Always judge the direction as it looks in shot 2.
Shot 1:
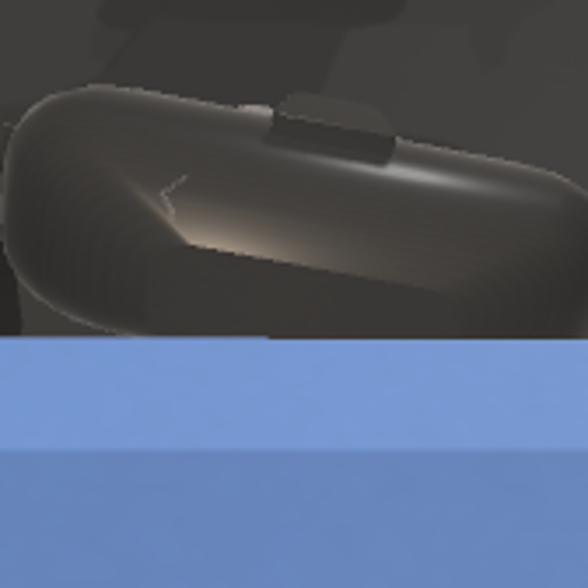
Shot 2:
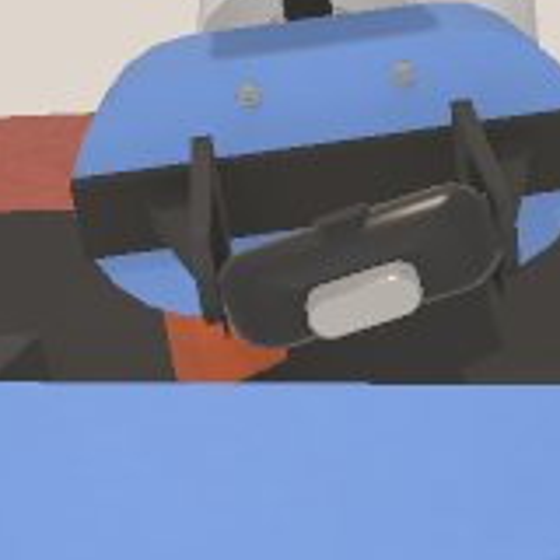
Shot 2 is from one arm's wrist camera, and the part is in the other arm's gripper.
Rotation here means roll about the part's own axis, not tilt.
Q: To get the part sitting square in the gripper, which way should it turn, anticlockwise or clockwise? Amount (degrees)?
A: Clockwise, 11 deg
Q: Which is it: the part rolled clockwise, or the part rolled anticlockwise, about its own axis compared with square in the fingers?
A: Anticlockwise
